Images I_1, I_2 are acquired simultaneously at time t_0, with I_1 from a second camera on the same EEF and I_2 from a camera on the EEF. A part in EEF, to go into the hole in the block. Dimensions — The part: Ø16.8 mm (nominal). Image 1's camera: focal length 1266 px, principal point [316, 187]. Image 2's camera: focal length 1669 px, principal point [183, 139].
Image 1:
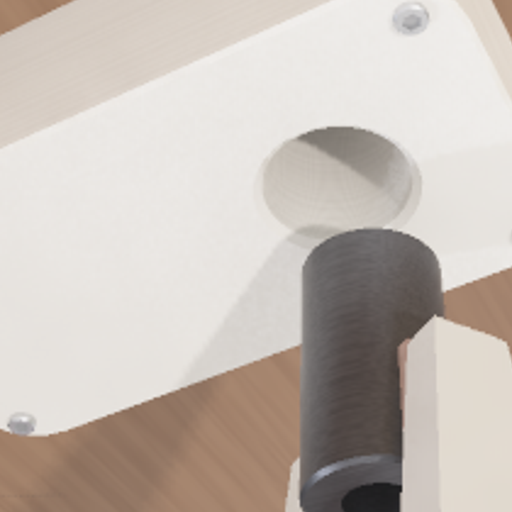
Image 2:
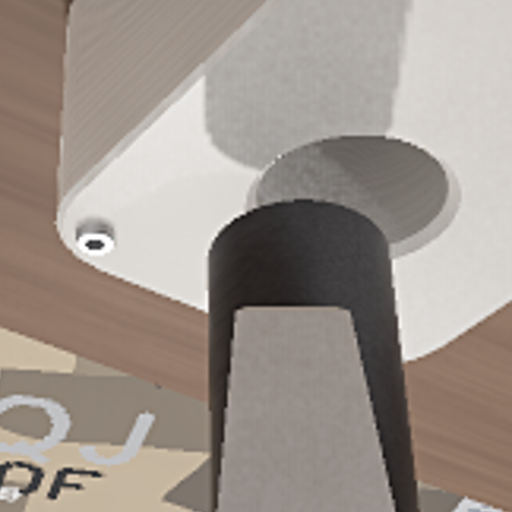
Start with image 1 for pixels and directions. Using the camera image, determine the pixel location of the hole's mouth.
[337, 191]
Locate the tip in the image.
[371, 275]
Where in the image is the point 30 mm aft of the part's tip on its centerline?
[380, 495]
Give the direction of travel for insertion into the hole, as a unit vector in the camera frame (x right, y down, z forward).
[-0.04, -0.66, 0.75]
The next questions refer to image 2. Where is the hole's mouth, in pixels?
[352, 204]
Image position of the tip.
[298, 261]
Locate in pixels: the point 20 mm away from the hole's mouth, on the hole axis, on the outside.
[368, 382]
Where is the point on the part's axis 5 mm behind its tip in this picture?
[301, 304]
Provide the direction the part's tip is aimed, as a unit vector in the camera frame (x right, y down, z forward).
[0.00, -0.71, 0.70]
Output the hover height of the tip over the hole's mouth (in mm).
9.1 mm
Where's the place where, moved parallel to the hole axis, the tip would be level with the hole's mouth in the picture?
[294, 183]
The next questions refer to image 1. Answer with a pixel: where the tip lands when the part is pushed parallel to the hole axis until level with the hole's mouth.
[366, 224]
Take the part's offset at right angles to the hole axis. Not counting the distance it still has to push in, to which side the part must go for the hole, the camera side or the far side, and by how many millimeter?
To the camera side, 5.9 mm.
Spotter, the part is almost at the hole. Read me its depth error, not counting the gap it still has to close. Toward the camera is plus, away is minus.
-5.9 mm
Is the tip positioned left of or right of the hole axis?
right
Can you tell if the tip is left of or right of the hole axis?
right
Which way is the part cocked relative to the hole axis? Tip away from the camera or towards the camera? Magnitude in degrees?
towards, 4°
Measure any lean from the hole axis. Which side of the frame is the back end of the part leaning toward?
Left
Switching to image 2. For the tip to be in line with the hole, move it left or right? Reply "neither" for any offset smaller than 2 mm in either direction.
right
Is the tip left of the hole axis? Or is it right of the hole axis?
left
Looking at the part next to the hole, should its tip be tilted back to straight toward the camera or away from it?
Its tip should be tilted back toward the camera.
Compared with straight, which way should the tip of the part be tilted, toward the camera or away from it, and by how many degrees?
Toward the camera, 5°
